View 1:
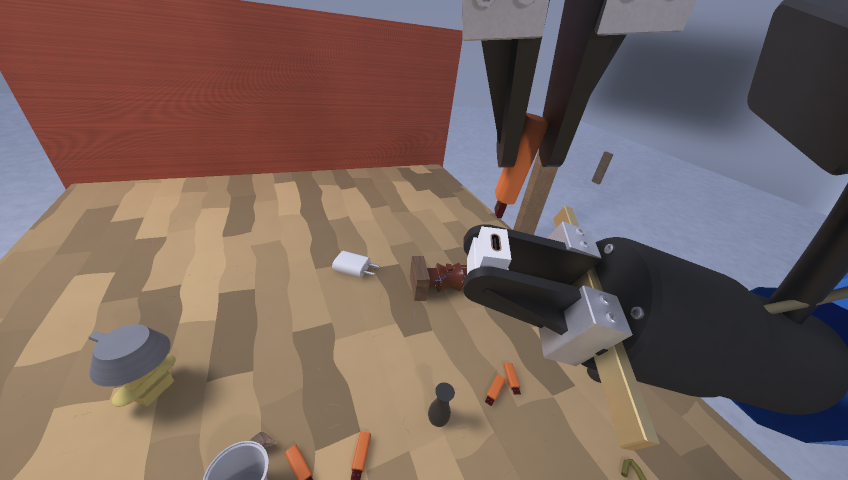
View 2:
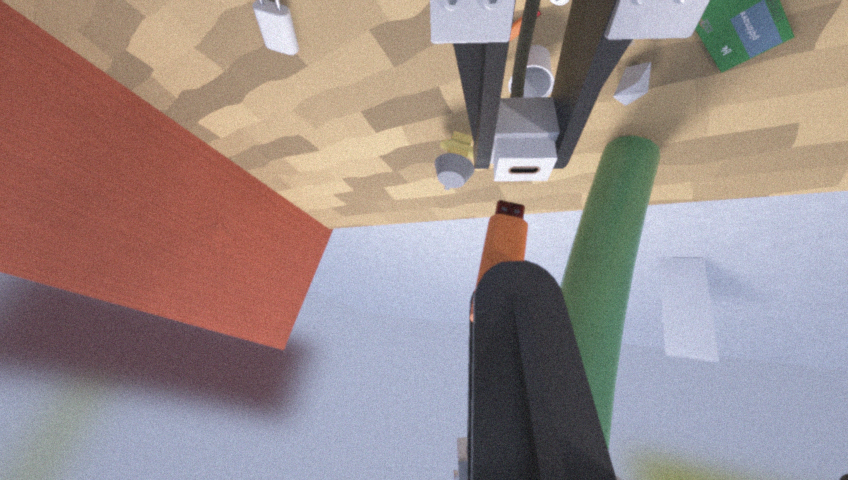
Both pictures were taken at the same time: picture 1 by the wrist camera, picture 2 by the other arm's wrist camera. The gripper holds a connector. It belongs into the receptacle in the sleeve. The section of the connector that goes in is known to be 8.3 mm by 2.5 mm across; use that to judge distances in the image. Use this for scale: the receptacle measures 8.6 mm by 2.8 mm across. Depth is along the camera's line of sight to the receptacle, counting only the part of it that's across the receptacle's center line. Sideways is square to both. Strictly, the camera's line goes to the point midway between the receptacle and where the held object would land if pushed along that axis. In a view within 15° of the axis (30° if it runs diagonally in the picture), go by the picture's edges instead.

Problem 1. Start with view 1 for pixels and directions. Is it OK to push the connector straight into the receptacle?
No. Swing the connector's rear end 2° to the left and 14° nearer to the camera, pivoting on its tip. Roll it 3° anticlockwise, as seen from its rear end. Shift the connector 3.1 mm to the right and 3.7 mm nearer to the camera. Then guide it straight in.

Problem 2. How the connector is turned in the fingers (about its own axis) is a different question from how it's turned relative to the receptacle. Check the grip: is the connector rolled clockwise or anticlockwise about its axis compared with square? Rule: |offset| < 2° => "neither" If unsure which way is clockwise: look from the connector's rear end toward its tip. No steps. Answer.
neither

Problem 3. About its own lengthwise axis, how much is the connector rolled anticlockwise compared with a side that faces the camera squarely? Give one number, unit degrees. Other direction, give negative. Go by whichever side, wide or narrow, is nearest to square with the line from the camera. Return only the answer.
+15
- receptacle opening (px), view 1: [495, 242]
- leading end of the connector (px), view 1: [497, 213]
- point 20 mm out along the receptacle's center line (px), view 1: [510, 204]
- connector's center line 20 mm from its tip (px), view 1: [517, 165]
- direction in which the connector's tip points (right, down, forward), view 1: [-0.23, 0.82, 0.53]
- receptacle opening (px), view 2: [524, 170]
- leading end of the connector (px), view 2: [511, 204]
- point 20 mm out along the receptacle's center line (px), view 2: [531, 227]
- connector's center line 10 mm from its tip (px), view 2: [506, 231]
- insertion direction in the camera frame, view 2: [0.04, -0.89, 0.45]
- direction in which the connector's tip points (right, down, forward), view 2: [0.26, -0.81, 0.52]
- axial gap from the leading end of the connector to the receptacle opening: 11.1 mm
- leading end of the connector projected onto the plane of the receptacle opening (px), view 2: [508, 173]
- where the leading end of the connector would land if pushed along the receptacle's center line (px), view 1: [490, 233]

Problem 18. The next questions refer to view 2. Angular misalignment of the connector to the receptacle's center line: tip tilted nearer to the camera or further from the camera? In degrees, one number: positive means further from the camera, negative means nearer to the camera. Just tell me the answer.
+9

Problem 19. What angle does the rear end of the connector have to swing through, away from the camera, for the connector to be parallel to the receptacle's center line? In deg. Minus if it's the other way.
+9
